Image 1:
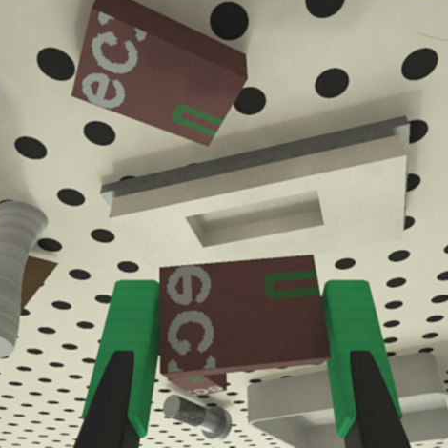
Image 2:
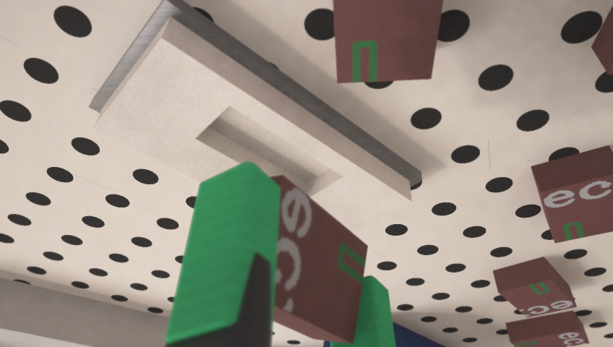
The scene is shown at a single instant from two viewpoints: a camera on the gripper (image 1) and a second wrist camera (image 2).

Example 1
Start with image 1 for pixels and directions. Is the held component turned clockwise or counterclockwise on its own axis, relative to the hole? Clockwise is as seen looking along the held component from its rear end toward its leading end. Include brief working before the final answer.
Across its leading end, its midline runs from [162, 274] to [309, 262]
Matched to the hole, that would run from [168, 280] to [310, 255]
So it's rolled about 15° clockwise
Answer: Clockwise
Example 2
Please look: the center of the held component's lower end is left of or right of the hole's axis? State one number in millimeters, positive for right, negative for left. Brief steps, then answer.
Leading end at [237, 268], hole at [255, 221]
Gap along the axis ≈ 31.2 mm
Pushed straight in, it lands at [234, 180]
Its miss has a component of 18.9 px left
Scale that way ≈ 3.14 px/mm
Offset = 18.9 / 3.14 = 6.0 mm
Answer: -6.0
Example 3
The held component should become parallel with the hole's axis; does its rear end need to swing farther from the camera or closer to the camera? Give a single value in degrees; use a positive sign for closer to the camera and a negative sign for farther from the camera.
14
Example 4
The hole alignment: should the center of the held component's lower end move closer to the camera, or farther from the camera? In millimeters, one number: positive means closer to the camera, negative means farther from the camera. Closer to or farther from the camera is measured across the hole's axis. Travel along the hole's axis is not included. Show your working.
Image 1: leading end at [237, 268], hole at [255, 221]
Image 2: leading end at [310, 215], hole at [272, 158]
Let g be the gap along the axis, d the offset away from image 1's camera, and s the offset to the right in image 1
s ≈ -6.0 mm
In image 1 it looks 11.5 mm out along the axis: 0.77 g + 0.63 d + 0.02 s = 11.5
In image 2 it looks 10.5 mm across the axis (right is positive): -0.74 d + 0.68 s = 10.5
Solving: g = 31.2 mm, d = -19.7 mm
Answer: -19.7
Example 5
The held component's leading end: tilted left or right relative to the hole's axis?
Left
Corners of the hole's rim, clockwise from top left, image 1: [184, 217], [317, 189], [324, 224], [203, 247]
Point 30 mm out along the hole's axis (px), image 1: [260, 300]
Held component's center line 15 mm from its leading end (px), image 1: [242, 328]
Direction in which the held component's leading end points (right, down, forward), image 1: [-0.09, -0.90, 0.44]
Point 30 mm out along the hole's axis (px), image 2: [262, 244]
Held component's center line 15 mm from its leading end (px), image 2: [297, 278]
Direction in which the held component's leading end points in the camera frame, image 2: [0.20, -0.86, 0.48]
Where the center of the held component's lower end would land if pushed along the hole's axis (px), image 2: [314, 121]
